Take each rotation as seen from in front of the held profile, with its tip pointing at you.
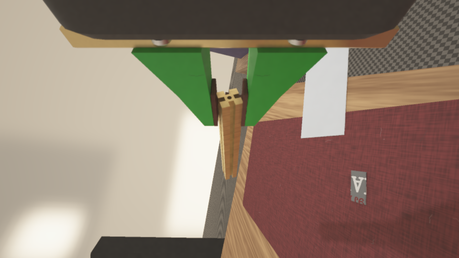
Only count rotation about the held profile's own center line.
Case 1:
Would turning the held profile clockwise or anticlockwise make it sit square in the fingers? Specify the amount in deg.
Anticlockwise, 17 degrees
